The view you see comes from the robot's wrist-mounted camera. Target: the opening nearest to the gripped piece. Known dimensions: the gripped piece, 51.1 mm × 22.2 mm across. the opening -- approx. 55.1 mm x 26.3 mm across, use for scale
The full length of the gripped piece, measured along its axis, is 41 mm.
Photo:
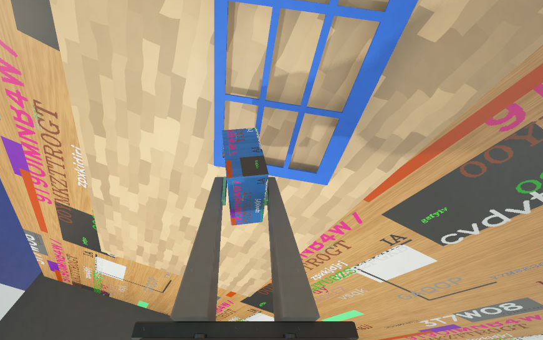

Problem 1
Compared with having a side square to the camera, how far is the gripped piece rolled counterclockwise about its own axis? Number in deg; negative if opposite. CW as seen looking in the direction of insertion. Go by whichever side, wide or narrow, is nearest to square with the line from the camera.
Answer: -6
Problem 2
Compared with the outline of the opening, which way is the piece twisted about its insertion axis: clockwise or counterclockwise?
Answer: It's twisted counterclockwise.
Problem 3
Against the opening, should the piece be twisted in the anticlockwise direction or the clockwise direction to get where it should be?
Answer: clockwise
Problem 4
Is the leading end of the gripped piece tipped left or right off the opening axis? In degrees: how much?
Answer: 18° left
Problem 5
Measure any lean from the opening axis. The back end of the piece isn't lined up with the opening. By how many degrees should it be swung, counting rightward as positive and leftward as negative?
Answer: -18°
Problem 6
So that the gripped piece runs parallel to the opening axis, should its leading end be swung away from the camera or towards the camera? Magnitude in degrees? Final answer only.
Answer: 4° away
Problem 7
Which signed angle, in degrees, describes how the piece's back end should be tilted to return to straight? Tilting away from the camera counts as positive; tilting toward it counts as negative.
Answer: -4°
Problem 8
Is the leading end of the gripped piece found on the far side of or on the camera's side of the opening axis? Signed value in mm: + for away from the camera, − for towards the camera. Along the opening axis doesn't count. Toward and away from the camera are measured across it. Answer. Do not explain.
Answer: -3.4
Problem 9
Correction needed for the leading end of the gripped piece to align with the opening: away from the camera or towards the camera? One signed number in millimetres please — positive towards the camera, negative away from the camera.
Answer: -3.4
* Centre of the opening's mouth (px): (238, 134)
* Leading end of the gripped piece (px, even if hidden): (239, 156)
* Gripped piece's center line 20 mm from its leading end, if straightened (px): (234, 174)
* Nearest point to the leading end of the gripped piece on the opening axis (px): (230, 157)
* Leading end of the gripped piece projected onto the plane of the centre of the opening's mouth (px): (246, 133)
